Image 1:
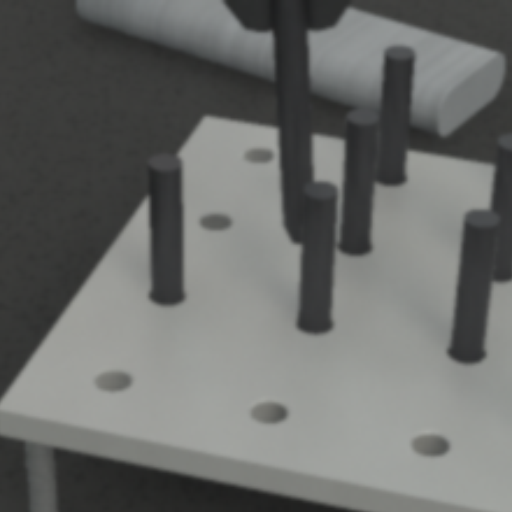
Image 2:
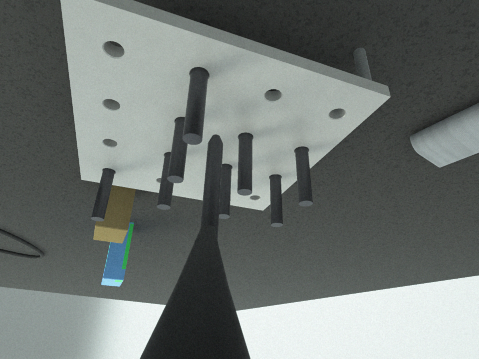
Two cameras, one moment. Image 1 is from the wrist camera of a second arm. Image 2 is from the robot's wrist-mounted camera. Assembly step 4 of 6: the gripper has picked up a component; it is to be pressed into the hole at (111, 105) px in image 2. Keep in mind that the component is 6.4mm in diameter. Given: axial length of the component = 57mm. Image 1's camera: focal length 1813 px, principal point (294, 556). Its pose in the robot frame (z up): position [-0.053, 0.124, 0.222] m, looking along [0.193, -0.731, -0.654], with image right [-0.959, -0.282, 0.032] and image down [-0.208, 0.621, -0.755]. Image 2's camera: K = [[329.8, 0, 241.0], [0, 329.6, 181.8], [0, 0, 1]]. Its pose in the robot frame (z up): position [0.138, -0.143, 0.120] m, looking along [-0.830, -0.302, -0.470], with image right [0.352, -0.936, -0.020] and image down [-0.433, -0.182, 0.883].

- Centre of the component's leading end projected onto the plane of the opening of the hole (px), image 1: (298, 280)
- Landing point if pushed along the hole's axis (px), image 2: (217, 119)
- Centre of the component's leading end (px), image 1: (300, 239)

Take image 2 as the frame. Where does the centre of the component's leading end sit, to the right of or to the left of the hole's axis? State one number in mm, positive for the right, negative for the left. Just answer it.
43.8

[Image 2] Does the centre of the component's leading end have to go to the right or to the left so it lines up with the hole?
Left
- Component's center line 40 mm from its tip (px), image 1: (291, 46)
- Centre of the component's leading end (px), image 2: (216, 137)

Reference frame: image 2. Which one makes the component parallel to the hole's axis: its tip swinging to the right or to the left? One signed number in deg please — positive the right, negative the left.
-1
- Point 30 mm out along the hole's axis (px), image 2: (95, 167)

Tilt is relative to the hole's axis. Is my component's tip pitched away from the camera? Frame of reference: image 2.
Yes.
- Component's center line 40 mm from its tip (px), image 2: (209, 223)
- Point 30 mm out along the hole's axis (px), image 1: (273, 267)
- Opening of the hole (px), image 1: (269, 411)
